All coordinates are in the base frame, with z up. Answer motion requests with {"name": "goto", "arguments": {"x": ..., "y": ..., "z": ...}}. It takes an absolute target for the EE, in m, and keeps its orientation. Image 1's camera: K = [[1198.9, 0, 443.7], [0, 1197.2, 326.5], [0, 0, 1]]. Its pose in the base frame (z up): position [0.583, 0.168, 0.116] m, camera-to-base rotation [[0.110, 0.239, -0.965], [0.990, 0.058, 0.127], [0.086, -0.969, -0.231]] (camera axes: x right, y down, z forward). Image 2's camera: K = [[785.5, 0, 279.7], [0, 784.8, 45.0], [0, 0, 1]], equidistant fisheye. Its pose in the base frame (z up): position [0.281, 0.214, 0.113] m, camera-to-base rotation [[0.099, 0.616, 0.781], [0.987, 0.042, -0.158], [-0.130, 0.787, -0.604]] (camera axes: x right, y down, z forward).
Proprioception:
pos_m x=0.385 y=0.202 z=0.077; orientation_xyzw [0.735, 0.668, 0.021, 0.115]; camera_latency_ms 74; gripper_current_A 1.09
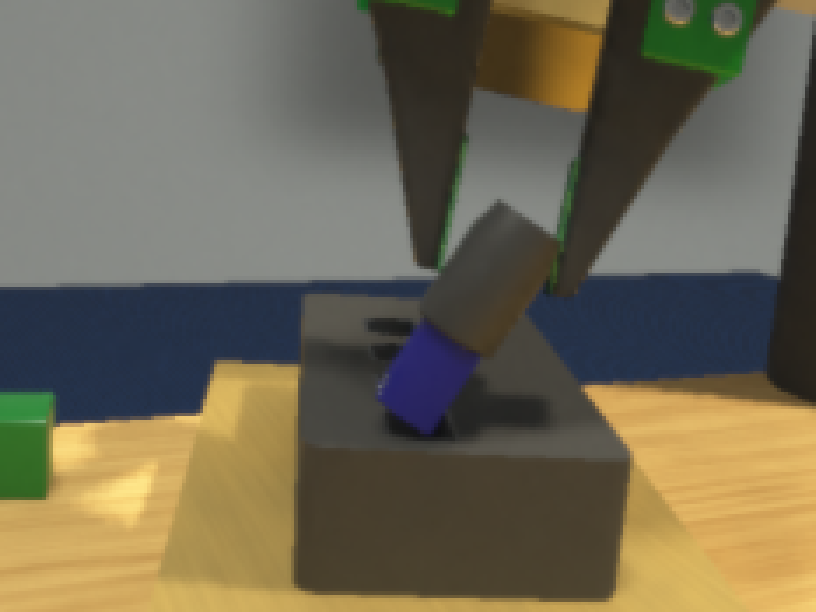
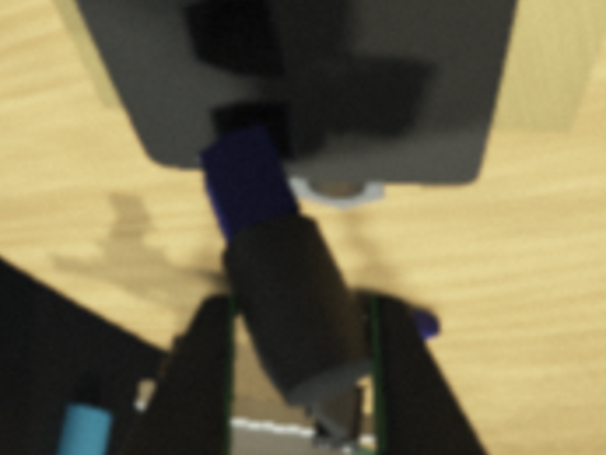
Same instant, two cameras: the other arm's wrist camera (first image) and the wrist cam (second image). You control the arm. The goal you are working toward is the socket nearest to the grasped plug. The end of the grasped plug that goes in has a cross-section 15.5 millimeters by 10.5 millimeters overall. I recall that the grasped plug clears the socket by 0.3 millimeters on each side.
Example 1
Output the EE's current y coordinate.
0.202
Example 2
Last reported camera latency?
74 ms
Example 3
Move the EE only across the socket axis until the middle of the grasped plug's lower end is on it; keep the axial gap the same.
{"name": "goto", "arguments": {"x": 0.382, "y": 0.205, "z": 0.077}}
